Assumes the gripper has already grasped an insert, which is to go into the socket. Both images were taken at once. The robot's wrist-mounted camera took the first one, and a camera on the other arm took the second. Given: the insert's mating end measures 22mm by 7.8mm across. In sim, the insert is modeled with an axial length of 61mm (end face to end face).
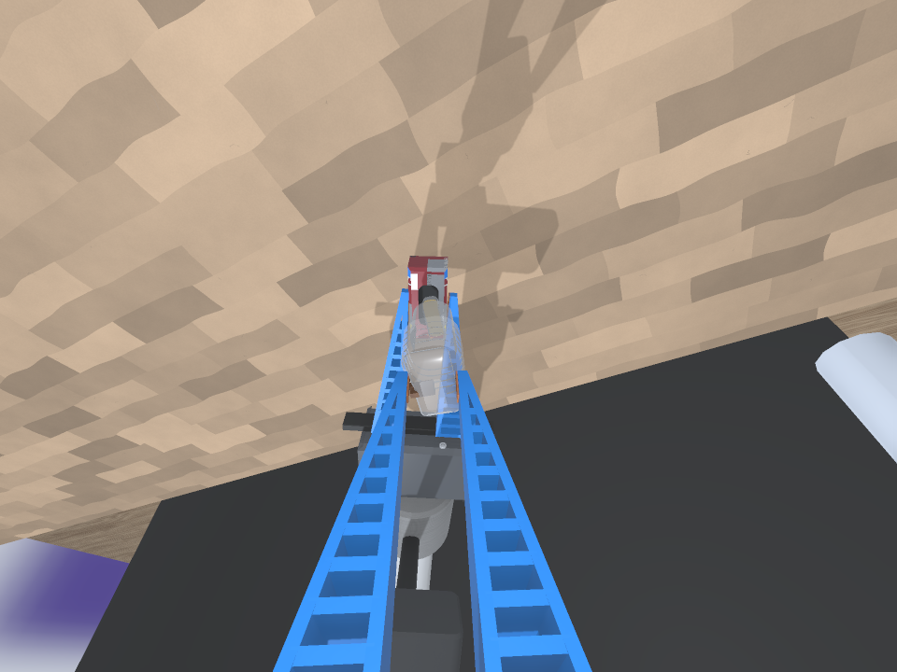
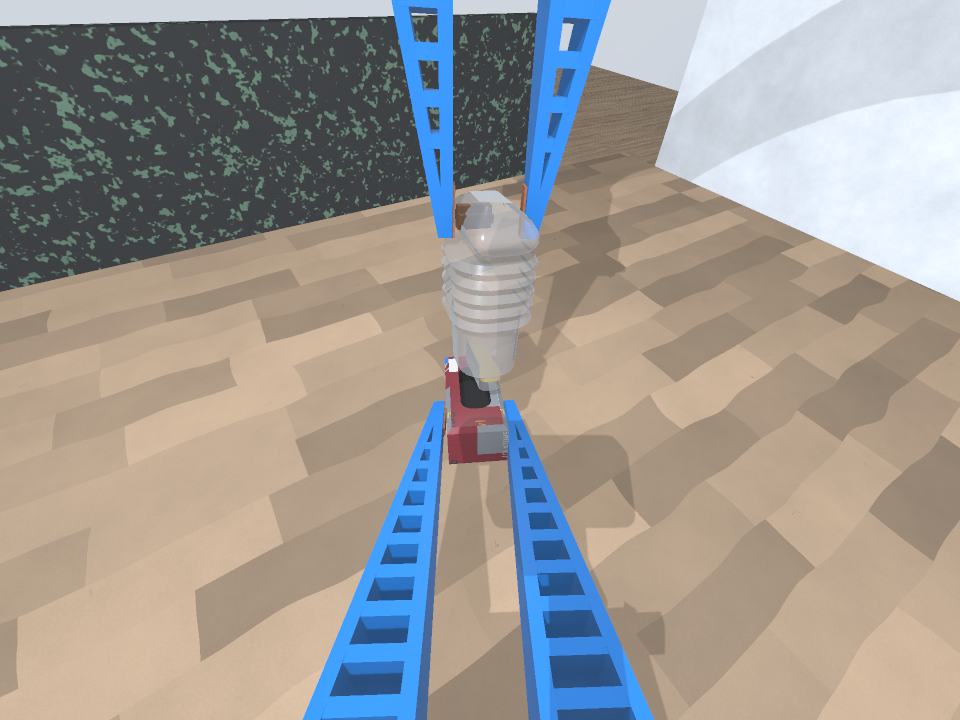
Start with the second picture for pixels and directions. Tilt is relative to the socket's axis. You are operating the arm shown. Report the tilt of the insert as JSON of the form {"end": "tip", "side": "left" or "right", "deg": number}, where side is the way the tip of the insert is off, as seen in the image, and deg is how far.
{"end": "tip", "side": "left", "deg": 2.2}
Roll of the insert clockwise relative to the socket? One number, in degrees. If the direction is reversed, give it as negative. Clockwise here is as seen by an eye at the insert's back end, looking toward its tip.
-11.5
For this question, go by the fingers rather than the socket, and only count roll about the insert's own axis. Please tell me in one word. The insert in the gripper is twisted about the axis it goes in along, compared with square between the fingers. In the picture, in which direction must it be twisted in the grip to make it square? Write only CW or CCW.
CW
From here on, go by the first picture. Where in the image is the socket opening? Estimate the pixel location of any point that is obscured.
x=428, y=305
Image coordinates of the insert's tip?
x=433, y=313
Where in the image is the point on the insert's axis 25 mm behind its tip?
x=433, y=341
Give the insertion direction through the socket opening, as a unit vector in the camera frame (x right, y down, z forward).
[-0.01, -0.57, 0.82]
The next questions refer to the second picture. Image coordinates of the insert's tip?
x=482, y=372
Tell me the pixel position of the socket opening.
x=474, y=386
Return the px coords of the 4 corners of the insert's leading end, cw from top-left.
x=465, y=357, x=483, y=355, x=501, y=388, x=480, y=392
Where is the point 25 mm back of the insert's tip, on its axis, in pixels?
x=485, y=312
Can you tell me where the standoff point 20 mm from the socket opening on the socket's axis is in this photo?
x=473, y=340
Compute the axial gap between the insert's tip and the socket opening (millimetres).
6.5 mm
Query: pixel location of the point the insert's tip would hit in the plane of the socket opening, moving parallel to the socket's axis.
x=482, y=386
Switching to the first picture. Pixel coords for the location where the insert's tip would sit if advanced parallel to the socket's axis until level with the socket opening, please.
x=434, y=307
